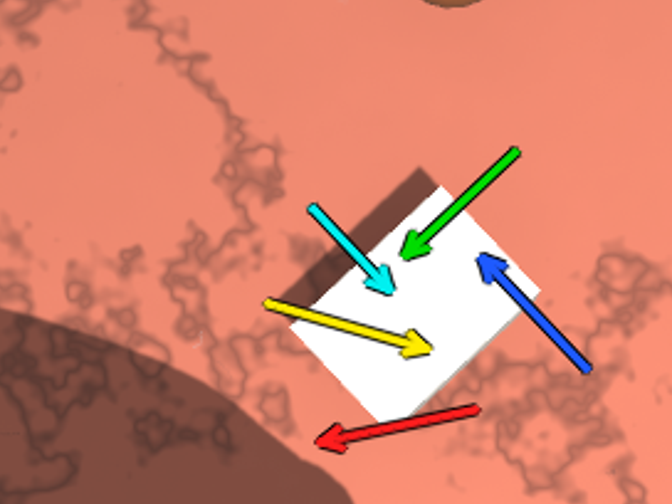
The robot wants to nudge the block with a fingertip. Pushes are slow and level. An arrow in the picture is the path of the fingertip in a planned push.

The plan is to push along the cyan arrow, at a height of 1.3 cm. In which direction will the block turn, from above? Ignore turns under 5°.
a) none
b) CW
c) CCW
a
